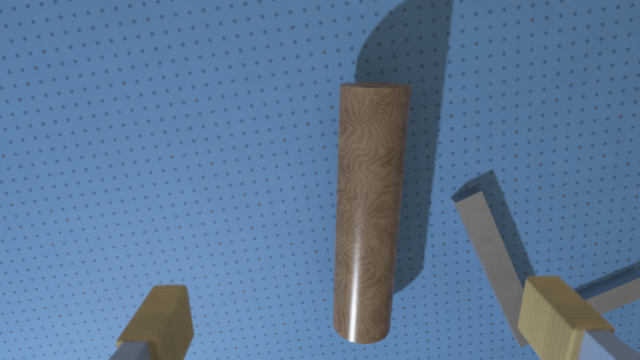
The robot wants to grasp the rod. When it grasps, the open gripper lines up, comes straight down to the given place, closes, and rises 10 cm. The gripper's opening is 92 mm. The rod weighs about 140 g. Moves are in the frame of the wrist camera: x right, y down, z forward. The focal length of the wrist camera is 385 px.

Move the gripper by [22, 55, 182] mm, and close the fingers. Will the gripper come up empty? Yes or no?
No
